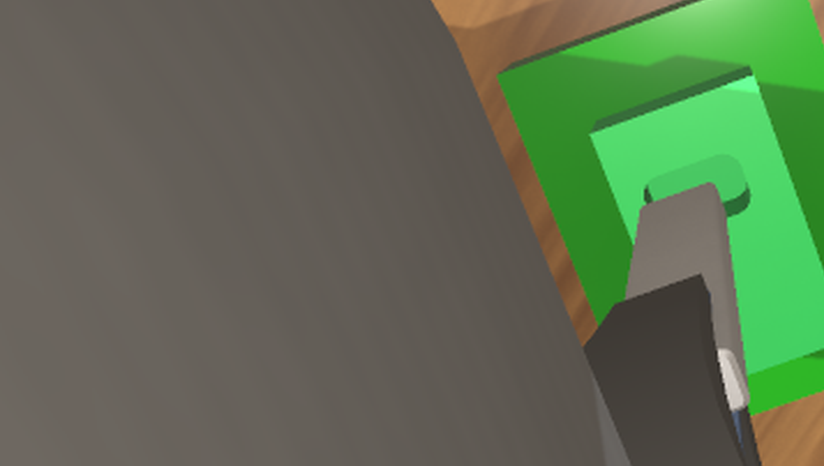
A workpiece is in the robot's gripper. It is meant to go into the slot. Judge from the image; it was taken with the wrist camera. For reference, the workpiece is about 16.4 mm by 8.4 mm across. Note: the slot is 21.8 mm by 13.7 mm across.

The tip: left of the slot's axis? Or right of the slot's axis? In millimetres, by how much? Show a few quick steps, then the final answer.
Tip at [682, 211], slot at [697, 195]
Gap along the axis ≈ 9.8 mm
Pushed straight in, it lands at [683, 199]
Its miss has a component of 14.3 px left
Scale that way ≈ 4.71 px/mm
Offset = 14.3 / 4.71 = 3.0 mm
Answer: left, 3.0 mm

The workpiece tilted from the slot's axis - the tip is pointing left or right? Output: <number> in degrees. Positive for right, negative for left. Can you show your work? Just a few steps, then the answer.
Tip at [682, 211]
30 mm back along its center line: [681, 258]
If it were straight, that would be at [681, 258]
The difference has a component of 0.1 px right
At about 5.74 px/mm, that's 0.1 / 5.74 = 0.0 mm
Its rear end leans asin(0.0 / 30) = 0° that way
Answer: 0
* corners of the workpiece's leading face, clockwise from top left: [642, 208], [711, 183], [723, 214], [654, 239]
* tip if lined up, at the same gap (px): [697, 207]
